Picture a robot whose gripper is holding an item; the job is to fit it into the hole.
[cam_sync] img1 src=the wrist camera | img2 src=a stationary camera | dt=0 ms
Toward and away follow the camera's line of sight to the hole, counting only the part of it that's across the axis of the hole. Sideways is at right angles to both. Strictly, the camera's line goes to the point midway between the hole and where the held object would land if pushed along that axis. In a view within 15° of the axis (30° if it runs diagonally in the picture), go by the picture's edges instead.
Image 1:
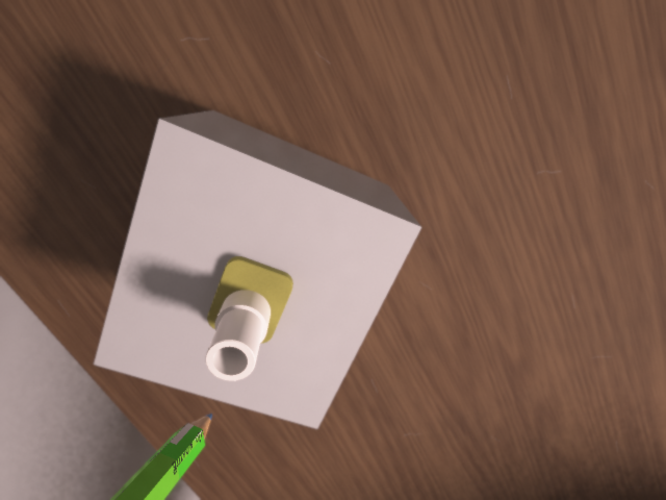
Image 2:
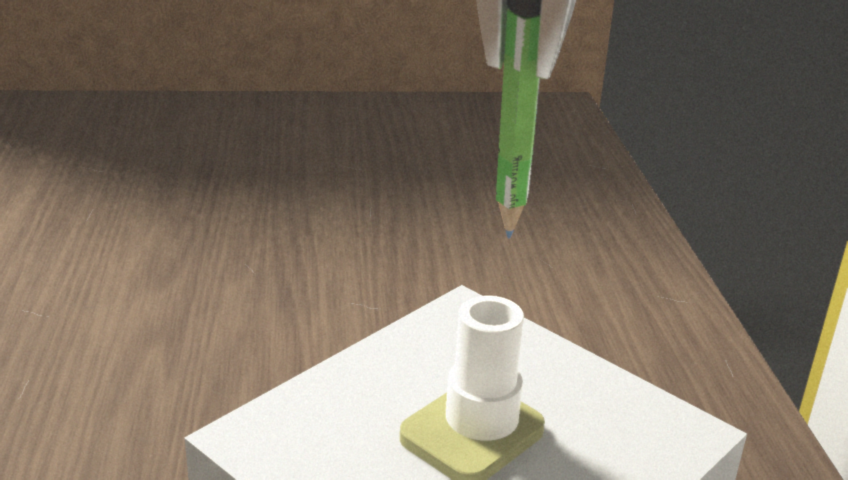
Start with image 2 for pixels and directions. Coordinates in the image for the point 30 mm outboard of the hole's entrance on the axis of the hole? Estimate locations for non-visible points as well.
[498, 231]

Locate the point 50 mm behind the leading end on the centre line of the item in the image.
[518, 121]

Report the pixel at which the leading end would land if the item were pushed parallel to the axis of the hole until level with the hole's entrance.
[502, 307]

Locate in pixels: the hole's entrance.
[491, 312]

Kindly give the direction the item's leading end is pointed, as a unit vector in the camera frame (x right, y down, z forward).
[0.01, 0.63, 0.78]

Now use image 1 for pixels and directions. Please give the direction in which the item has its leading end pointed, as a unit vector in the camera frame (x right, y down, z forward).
[0.02, 0.00, 1.00]

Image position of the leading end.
[210, 414]

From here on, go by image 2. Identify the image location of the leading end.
[508, 237]

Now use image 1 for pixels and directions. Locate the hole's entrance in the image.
[230, 361]

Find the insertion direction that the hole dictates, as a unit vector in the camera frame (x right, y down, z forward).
[-0.06, -0.36, 0.93]

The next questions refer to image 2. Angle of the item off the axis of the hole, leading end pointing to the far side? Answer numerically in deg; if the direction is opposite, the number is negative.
22

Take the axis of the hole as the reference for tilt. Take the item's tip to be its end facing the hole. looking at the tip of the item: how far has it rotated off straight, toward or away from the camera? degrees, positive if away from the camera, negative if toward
+22°

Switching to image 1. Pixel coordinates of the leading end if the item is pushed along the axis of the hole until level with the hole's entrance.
[225, 369]

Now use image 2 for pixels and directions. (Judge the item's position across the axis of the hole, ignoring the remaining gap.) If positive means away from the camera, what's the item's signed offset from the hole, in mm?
+3.6 mm

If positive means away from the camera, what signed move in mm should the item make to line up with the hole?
-3.6 mm

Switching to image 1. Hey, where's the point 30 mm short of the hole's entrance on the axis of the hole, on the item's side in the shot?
[213, 413]
